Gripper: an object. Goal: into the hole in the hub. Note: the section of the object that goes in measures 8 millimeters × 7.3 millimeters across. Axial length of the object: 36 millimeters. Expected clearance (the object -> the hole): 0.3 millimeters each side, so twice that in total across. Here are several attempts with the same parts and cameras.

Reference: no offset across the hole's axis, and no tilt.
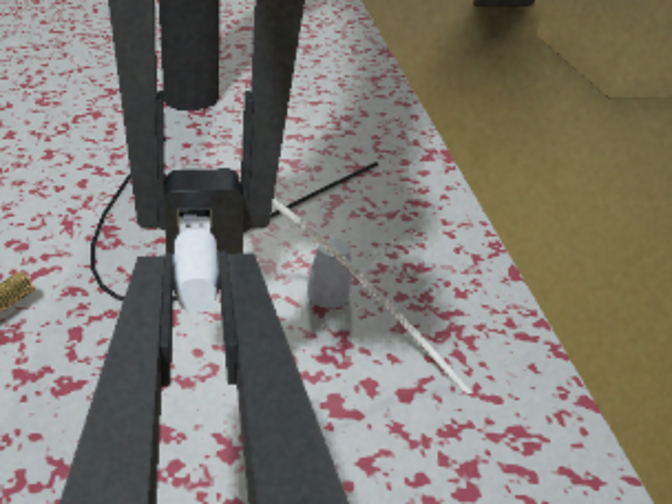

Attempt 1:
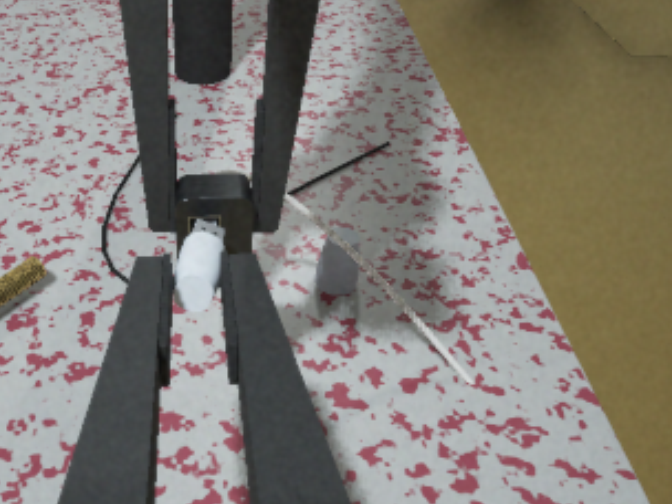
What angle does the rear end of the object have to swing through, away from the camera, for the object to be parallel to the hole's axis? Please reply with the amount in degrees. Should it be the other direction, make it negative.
+7

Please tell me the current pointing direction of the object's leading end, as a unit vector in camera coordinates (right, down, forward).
[0.11, -0.46, 0.88]

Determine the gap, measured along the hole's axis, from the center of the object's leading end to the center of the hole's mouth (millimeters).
6.9 mm

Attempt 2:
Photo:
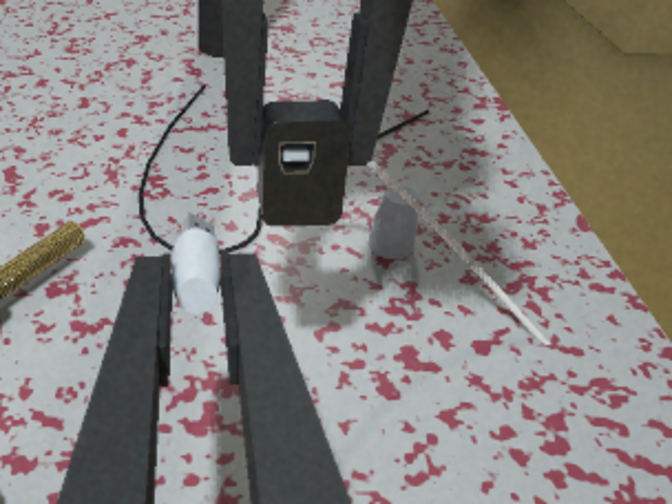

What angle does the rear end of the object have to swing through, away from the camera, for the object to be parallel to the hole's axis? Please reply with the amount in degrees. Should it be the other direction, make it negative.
+3

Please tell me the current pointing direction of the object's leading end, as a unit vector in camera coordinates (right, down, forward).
[0.00, -0.52, 0.86]

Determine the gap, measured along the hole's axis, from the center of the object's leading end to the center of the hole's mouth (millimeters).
1.9 mm

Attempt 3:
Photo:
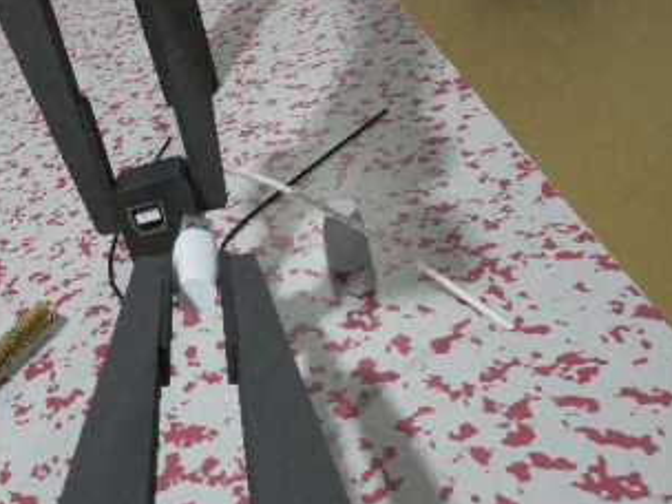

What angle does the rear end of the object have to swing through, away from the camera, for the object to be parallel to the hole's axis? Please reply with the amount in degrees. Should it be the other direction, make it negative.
0

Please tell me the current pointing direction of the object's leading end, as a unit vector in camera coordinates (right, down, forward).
[0.00, -0.52, 0.86]

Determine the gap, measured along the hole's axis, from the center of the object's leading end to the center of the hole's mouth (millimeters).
0.2 mm

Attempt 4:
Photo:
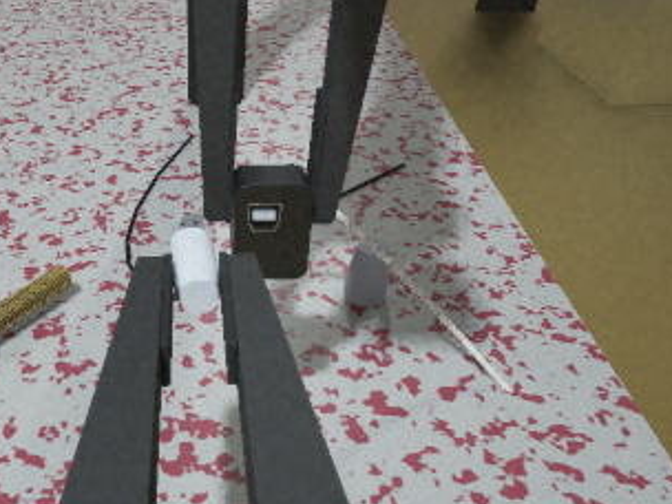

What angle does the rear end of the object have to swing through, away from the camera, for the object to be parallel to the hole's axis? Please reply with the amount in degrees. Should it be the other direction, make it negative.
-3

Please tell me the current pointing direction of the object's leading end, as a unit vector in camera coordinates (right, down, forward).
[-0.07, -0.55, 0.83]

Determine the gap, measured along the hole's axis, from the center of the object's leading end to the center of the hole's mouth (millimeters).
6.2 mm

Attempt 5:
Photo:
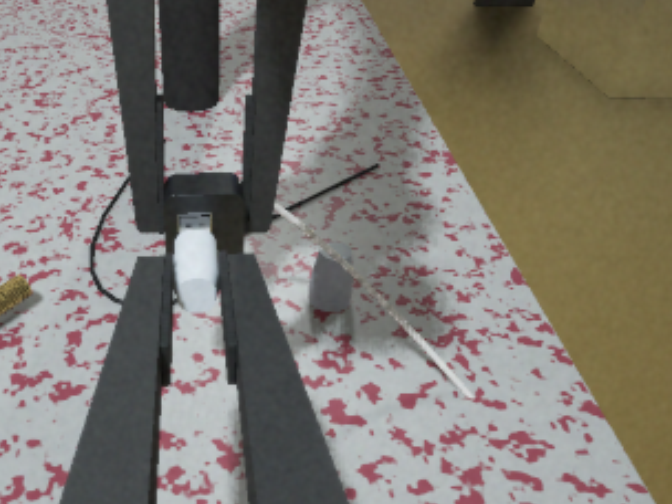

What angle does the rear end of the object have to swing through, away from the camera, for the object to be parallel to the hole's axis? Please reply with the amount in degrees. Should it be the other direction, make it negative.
0

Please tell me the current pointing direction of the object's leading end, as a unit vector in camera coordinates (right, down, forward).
[0.00, -0.52, 0.86]

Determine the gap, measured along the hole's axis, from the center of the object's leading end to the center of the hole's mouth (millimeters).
0.5 mm

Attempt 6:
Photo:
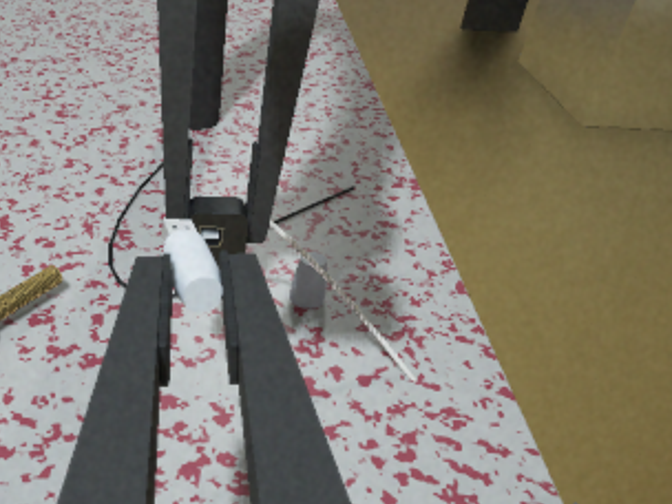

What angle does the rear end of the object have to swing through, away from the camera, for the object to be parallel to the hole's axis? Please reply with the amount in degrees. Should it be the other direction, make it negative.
+1

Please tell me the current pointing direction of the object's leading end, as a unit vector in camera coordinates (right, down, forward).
[-0.19, -0.49, 0.85]

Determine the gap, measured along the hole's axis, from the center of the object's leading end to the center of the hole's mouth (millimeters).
60.2 mm

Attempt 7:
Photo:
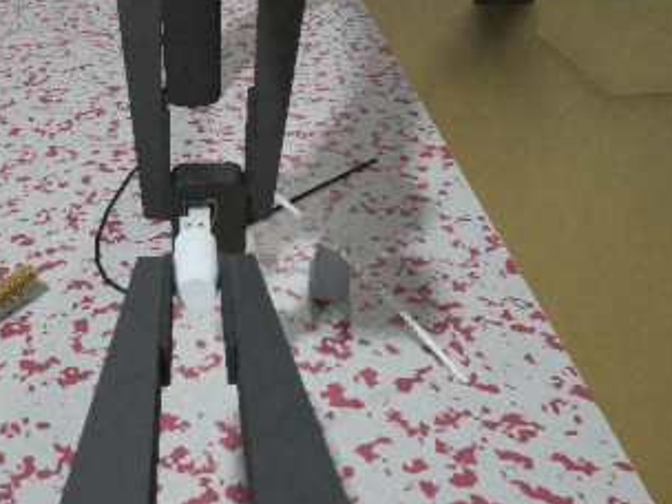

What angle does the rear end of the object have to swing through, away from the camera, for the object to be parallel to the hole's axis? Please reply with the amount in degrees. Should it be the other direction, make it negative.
0

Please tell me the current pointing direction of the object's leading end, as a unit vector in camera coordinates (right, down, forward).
[0.00, -0.52, 0.85]

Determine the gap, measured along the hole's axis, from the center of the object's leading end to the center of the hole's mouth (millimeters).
10.8 mm
